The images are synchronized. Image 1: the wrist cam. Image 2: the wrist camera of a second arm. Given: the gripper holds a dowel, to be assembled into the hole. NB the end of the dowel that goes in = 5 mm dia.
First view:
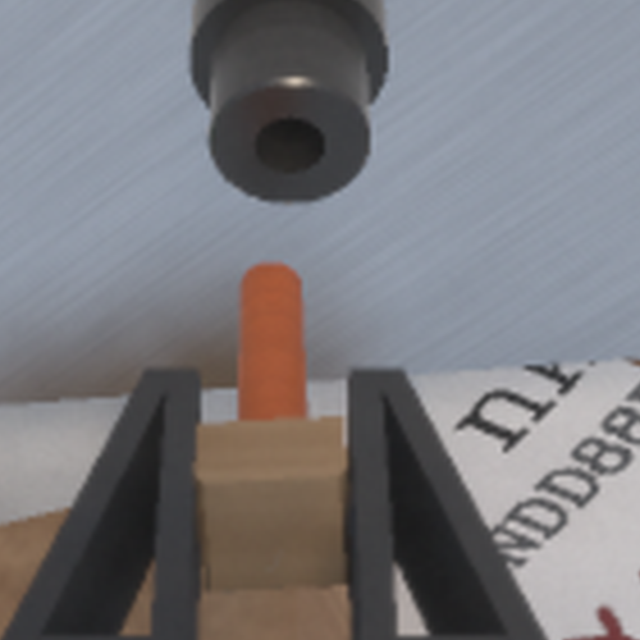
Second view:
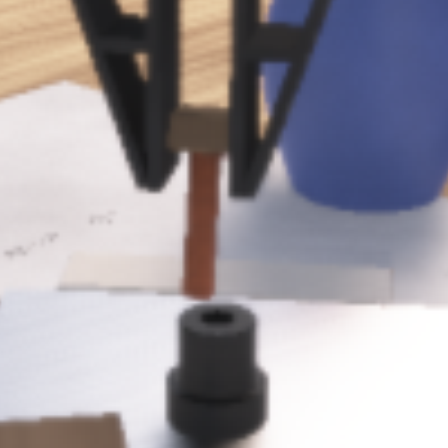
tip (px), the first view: (271, 288)
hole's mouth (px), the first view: (290, 145)
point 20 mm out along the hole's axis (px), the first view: (292, 322)
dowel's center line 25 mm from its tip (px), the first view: (274, 493)
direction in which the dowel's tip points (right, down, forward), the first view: [-0.01, -0.40, 0.92]
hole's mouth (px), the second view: (217, 317)
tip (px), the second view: (197, 295)
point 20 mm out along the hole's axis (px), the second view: (218, 202)
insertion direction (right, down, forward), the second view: [-0.01, 0.87, 0.49]
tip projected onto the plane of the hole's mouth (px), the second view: (197, 339)
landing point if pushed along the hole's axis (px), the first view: (271, 224)
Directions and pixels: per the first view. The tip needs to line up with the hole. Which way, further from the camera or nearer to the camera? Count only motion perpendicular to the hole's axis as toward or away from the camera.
nearer
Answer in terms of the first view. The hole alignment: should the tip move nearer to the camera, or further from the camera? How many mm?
nearer, 8.4 mm
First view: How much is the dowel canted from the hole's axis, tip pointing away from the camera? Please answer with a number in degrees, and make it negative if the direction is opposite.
11
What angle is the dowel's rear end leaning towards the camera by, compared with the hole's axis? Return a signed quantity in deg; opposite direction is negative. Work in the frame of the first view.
11
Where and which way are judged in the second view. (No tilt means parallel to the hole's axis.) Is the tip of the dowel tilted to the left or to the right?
The tip is tilted to the left.
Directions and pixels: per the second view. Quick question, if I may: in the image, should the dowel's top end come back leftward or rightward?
It should come back 3° leftward.
